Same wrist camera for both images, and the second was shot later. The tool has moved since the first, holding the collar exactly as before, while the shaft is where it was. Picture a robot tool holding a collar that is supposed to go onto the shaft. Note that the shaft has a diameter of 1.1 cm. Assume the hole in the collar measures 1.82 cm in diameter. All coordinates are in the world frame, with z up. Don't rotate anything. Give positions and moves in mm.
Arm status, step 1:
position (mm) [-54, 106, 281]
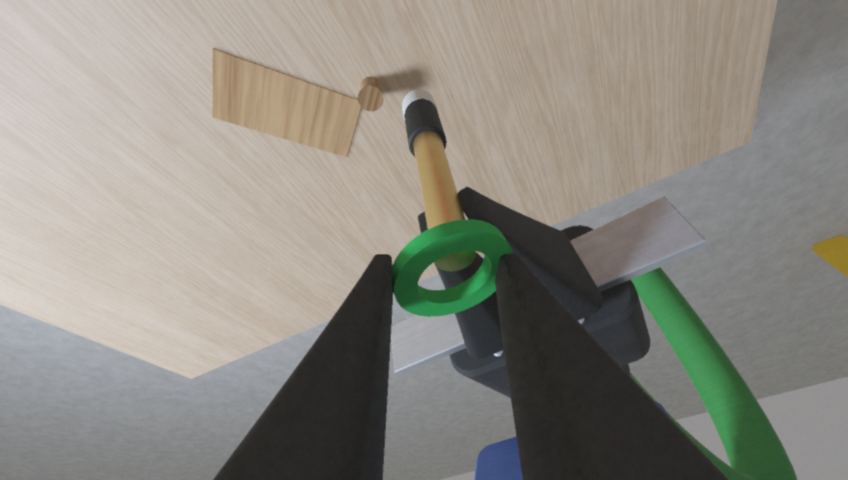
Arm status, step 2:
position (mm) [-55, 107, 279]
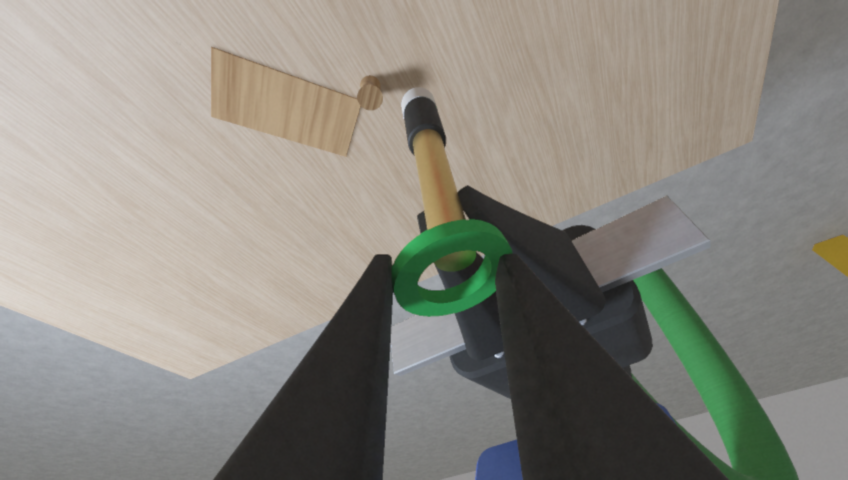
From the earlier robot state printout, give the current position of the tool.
[-55, 107, 279]
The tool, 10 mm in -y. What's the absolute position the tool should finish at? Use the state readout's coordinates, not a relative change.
[-55, 97, 279]
